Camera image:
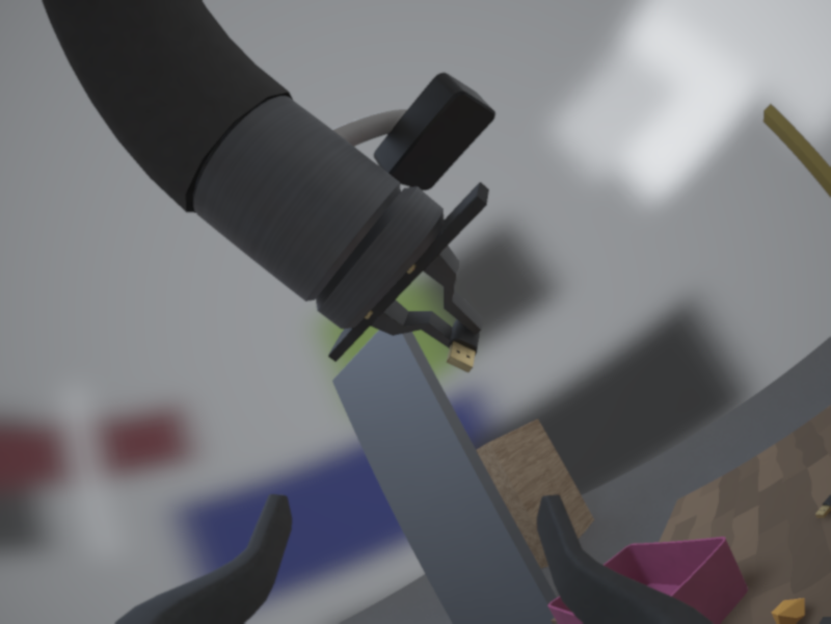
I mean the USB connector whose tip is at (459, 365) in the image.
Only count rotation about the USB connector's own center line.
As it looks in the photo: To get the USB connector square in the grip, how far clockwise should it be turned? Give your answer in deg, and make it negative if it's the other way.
15
